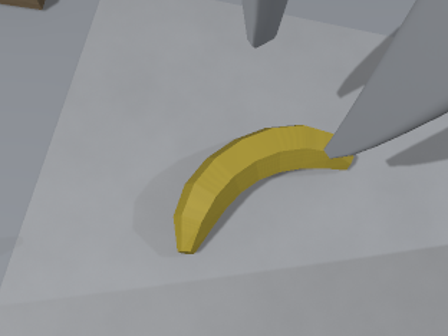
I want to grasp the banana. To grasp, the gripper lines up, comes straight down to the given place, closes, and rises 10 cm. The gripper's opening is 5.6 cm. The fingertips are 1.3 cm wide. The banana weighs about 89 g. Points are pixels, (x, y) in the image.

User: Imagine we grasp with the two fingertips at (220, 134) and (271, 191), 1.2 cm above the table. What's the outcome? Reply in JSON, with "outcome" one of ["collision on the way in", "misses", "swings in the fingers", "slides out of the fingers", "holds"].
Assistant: {"outcome": "holds"}
